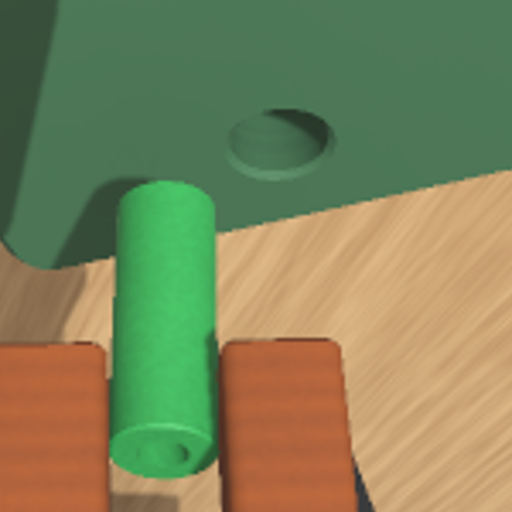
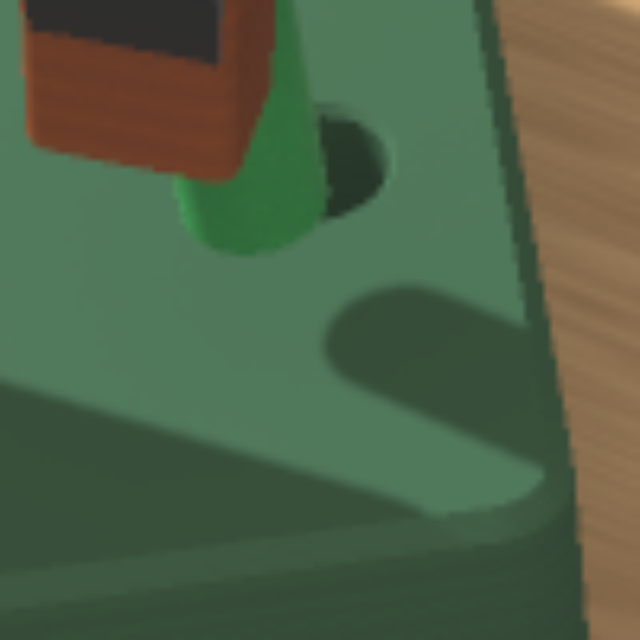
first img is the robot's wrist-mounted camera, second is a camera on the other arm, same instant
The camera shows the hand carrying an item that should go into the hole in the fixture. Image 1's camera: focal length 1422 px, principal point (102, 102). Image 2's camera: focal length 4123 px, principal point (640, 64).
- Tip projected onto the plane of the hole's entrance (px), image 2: (268, 286)
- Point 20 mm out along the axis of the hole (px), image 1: (299, 319)
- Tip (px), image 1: (166, 212)
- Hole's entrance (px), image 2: (314, 161)
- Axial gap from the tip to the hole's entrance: 0.0080 m

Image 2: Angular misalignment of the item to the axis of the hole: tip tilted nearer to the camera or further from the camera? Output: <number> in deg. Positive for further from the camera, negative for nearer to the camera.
2
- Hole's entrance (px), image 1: (279, 145)
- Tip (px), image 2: (254, 199)
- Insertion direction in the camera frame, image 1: [0.00, -0.75, 0.66]

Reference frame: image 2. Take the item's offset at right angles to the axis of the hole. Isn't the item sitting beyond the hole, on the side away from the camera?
No
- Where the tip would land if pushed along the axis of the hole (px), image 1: (163, 146)
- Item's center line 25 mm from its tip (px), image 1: (163, 451)
